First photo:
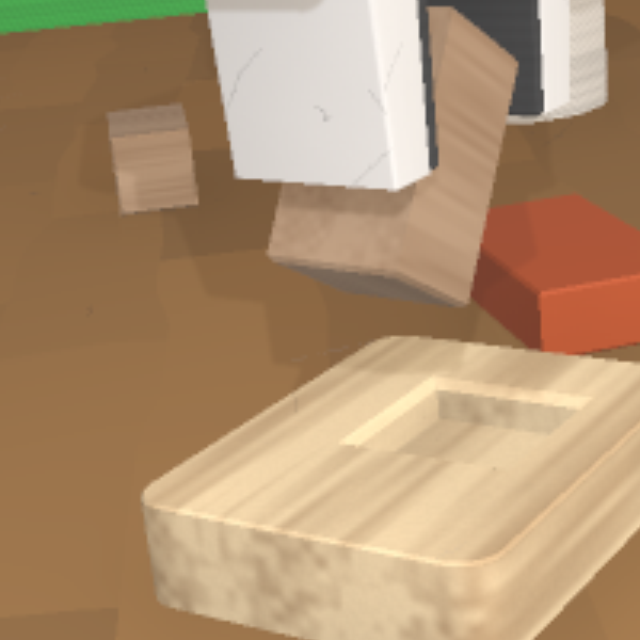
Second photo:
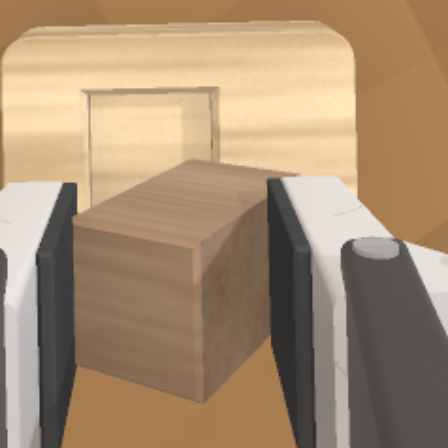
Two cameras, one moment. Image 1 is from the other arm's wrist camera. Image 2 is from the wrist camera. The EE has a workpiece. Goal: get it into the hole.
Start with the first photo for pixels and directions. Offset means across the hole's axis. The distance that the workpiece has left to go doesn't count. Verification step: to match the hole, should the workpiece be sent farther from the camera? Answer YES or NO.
YES
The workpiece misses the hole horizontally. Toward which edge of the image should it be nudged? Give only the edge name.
right
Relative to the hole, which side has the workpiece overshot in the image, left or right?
Left
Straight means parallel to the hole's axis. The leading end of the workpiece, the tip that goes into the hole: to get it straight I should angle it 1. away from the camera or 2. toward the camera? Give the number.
1
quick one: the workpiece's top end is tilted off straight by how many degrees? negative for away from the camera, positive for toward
-26°
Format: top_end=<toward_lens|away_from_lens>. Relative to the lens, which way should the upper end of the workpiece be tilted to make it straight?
top_end=toward_lens
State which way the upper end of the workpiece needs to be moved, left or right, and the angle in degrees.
Left, 17 degrees
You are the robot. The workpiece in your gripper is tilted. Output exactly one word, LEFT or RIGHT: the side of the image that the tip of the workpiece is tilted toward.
LEFT
